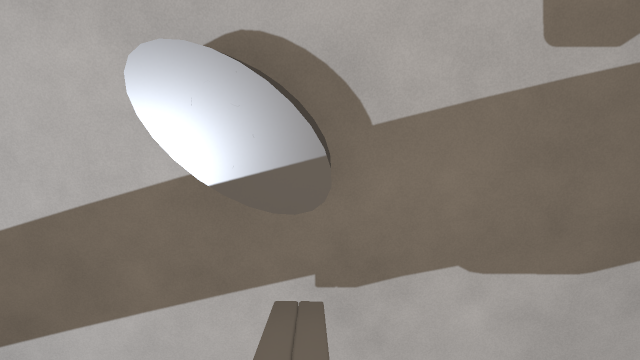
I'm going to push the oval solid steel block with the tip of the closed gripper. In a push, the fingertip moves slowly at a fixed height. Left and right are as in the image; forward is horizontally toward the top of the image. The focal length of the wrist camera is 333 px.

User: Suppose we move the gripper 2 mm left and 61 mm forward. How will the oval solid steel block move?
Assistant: It slides, and turns counterclockwise by about 20° (seen from above).

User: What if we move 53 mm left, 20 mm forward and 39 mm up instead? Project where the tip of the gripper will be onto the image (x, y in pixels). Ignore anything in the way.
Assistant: (74, 343)
